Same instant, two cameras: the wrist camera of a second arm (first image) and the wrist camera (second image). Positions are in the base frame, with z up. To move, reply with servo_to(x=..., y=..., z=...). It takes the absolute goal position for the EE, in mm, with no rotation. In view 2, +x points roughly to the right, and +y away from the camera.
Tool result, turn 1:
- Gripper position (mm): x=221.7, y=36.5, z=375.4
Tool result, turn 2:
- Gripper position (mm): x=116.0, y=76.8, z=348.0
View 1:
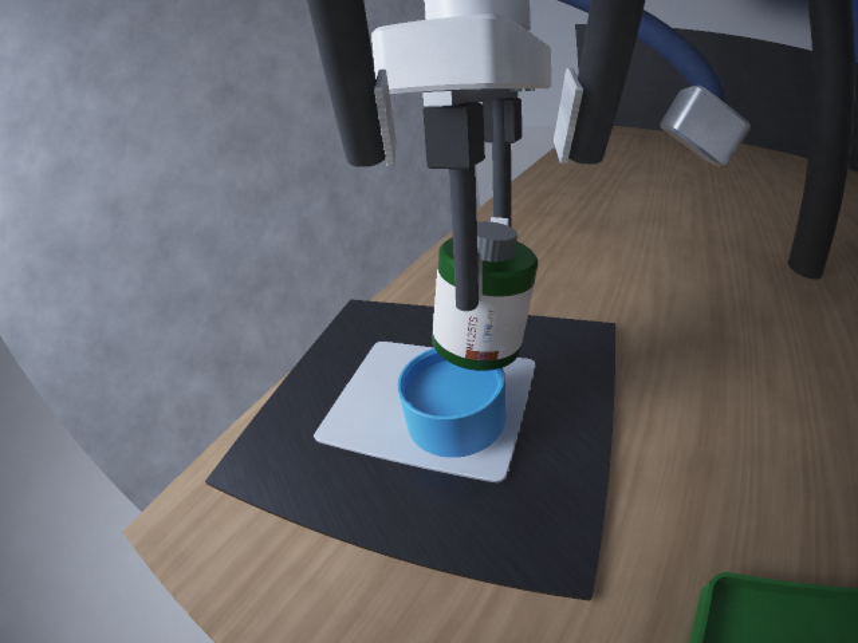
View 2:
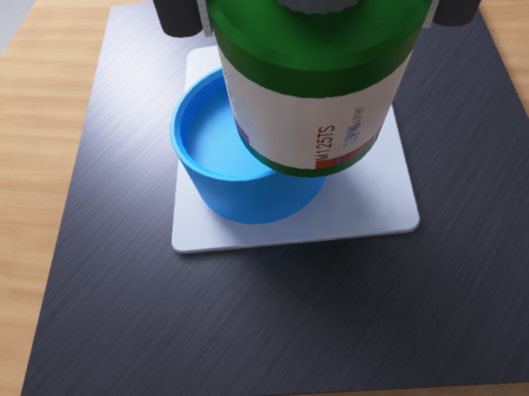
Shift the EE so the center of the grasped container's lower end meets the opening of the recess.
servo_to(x=91.2, y=86.3, z=341.0)
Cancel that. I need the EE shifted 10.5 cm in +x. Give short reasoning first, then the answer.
Now at x=116.0, y=76.8, z=348.0
Move by x=105.0, y=0.0, z=0.0
x: 116.0 + 105.0 = 221.0
y: 76.8 + 0.0 = 76.8
z: 348.0 + 0.0 = 348.0
Answer: servo_to(x=221.0, y=76.8, z=348.0)
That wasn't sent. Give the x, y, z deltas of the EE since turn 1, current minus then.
x=-105.7, y=40.3, z=-27.4
